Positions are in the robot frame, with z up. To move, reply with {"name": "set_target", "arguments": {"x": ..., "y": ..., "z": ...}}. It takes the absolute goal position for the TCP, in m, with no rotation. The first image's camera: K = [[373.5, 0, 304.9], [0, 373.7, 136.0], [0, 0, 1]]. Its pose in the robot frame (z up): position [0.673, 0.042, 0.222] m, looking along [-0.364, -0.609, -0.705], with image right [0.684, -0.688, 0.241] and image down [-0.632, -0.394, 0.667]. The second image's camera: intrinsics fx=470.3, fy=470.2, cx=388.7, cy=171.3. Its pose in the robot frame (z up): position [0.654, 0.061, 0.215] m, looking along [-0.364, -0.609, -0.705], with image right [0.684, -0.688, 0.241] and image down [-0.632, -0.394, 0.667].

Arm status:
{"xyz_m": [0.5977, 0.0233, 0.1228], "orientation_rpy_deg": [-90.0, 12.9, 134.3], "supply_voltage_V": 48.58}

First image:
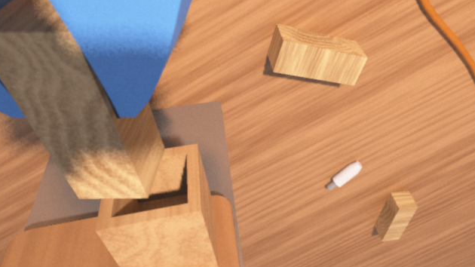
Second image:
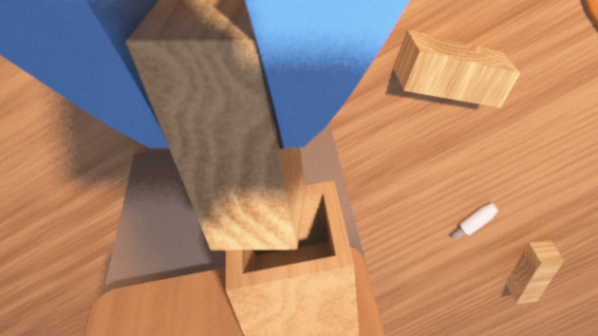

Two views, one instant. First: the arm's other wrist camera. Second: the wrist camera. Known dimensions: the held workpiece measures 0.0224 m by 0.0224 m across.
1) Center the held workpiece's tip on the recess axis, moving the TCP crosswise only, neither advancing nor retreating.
{"name": "set_target", "arguments": {"x": 0.6015, "y": 0.0194, "z": 0.1174}}

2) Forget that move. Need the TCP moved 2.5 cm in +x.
{"name": "set_target", "arguments": {"x": 0.6227, "y": 0.0233, "z": 0.1228}}

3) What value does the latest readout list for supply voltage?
48.58 V
